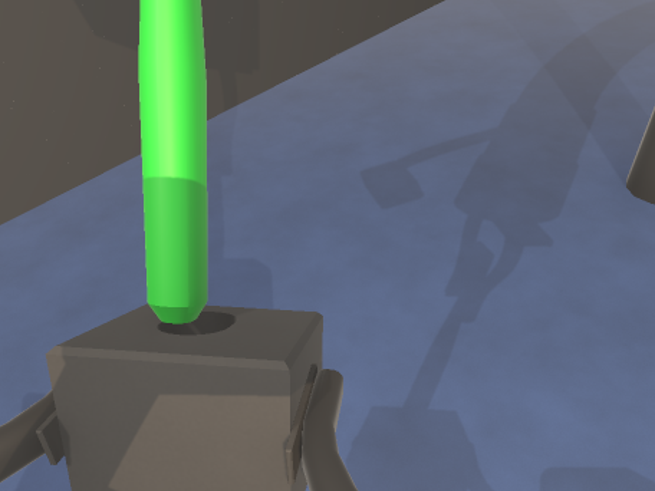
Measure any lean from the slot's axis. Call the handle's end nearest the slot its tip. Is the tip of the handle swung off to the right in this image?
No.

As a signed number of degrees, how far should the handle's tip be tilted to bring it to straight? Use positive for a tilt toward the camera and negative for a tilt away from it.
-3.3°

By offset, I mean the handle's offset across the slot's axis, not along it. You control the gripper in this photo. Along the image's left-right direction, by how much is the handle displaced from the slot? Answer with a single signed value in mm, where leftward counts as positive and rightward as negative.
+4.0 mm

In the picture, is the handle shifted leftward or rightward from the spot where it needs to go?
It's shifted leftward.

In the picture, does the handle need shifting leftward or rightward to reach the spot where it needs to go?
It needs shifting rightward.
